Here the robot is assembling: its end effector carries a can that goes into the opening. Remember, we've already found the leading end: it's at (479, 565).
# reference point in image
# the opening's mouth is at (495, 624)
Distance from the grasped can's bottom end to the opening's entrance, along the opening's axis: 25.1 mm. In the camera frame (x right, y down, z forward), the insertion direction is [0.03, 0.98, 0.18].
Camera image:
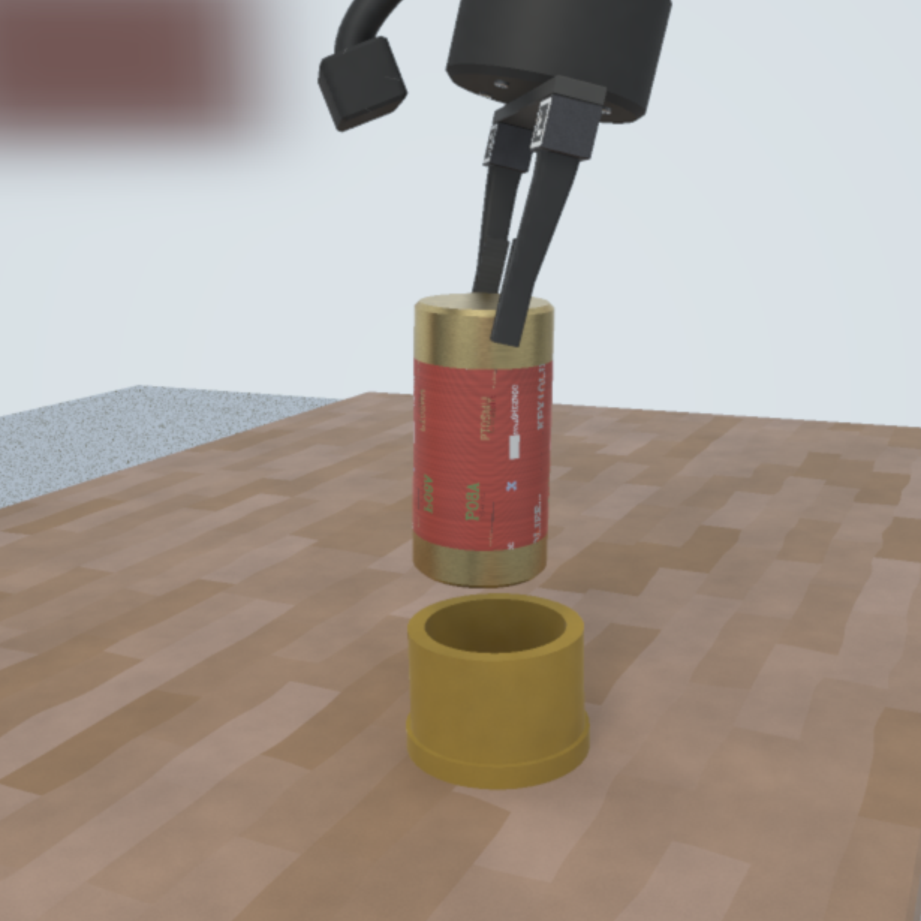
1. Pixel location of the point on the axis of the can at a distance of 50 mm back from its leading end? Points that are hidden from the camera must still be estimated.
(481, 440)

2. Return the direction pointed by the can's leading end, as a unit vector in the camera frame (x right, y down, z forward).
[-0.01, 0.98, 0.22]

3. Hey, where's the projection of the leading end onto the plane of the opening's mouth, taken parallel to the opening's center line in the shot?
(481, 626)

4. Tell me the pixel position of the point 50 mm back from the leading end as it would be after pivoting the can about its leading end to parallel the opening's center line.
(476, 439)

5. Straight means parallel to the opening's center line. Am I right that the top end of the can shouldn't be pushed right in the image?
Yes

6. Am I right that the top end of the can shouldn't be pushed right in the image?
Yes

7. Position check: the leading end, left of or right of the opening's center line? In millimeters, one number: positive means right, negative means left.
-6

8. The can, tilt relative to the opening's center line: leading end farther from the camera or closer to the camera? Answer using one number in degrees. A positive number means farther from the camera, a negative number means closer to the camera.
2

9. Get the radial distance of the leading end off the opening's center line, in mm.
6 mm
